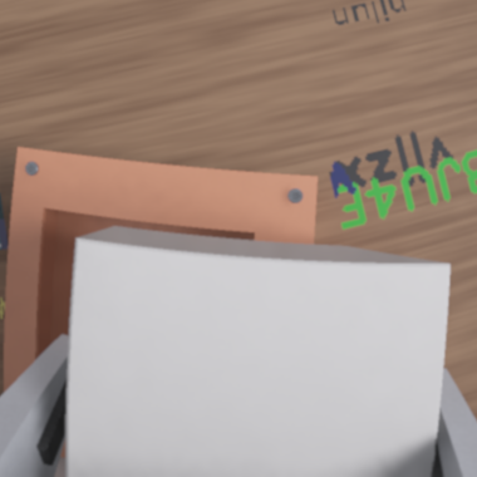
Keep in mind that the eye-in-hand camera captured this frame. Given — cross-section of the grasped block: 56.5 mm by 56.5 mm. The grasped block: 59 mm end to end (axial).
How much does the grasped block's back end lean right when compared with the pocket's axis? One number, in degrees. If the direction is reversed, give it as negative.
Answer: 11
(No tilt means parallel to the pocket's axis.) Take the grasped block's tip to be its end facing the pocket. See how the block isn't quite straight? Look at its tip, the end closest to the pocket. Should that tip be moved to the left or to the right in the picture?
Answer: Right
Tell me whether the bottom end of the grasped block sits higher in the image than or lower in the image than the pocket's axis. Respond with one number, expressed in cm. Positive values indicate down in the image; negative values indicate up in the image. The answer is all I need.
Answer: 0.1
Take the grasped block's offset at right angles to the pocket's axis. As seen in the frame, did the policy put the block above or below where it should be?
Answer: Below
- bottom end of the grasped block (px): (224, 351)
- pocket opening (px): (137, 328)
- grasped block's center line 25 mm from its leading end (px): (235, 379)
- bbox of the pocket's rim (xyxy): [35, 207, 254, 440]
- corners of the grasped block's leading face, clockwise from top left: (115, 225), (345, 245), (330, 454), (102, 445)
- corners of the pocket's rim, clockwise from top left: (43, 207), (254, 232), (243, 440), (35, 407)
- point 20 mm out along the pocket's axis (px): (117, 344)
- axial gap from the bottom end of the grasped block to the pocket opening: 1.3 cm
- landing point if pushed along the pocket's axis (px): (229, 339)
